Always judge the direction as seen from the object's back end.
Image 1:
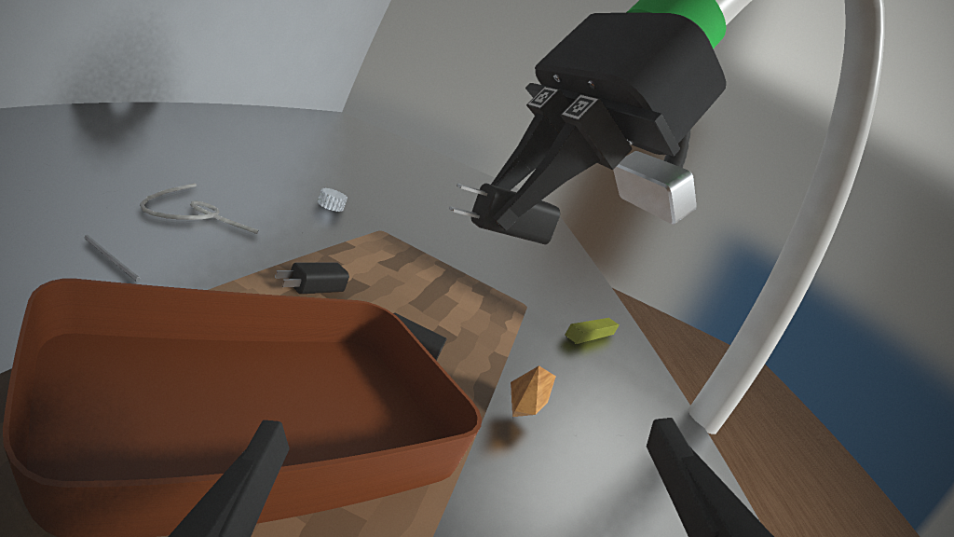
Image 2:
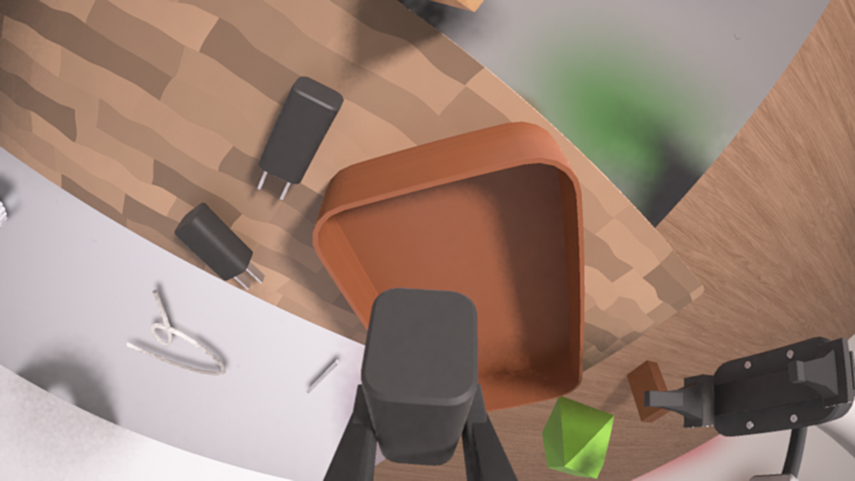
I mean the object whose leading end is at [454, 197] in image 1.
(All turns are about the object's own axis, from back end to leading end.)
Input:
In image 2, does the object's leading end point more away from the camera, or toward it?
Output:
Away

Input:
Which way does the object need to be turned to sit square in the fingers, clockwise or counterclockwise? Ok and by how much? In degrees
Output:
Counterclockwise, 4°
